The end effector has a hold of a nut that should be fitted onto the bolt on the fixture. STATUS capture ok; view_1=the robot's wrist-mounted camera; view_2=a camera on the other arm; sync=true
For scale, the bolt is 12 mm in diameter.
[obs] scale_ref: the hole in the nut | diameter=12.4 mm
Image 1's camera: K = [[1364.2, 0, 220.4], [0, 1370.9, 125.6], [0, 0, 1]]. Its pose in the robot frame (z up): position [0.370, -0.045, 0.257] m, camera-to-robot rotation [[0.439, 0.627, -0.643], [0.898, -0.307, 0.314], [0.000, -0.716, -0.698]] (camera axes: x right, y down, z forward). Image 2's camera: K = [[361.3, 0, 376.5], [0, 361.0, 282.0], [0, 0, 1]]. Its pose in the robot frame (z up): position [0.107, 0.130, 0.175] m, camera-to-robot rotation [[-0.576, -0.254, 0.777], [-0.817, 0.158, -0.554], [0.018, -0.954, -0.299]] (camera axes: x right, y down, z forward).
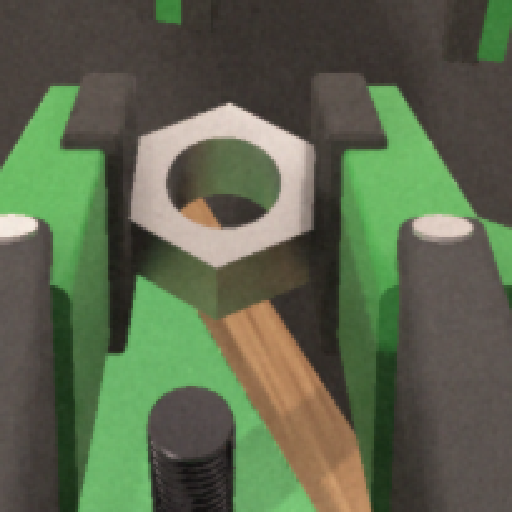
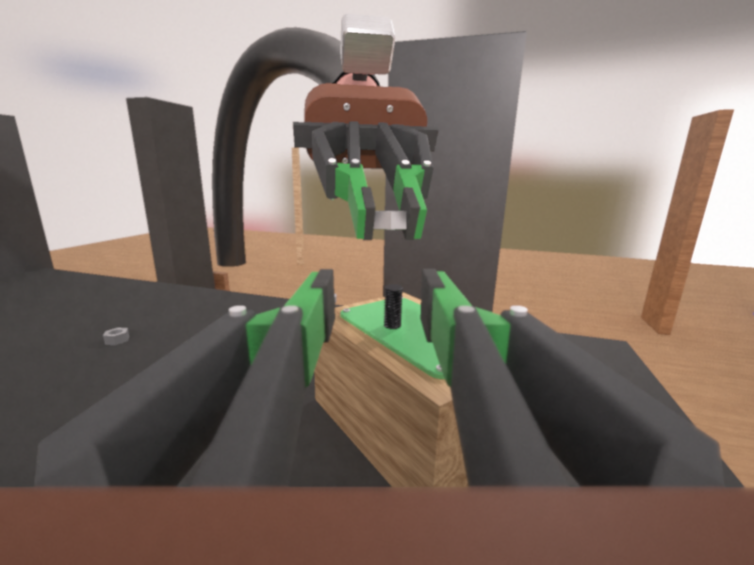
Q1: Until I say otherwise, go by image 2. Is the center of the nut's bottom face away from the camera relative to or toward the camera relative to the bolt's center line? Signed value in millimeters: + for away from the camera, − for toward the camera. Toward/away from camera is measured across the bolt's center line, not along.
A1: -0.5
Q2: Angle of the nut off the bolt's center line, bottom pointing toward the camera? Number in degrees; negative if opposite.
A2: 5
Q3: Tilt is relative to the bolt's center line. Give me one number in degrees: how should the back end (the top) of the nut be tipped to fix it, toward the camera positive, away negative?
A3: +5°
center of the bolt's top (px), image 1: x=190, y=421
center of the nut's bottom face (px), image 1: x=223, y=237
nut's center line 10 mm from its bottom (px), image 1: x=223, y=182
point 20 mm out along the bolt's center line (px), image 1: x=188, y=327
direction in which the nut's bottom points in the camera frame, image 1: [0.00, 0.65, 0.76]
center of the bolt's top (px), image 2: x=393, y=286
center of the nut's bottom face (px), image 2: x=388, y=228
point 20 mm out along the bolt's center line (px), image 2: x=394, y=256
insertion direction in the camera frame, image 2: [-0.02, 0.95, 0.30]
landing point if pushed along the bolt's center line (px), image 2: x=387, y=287
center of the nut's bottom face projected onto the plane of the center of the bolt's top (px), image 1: x=223, y=423
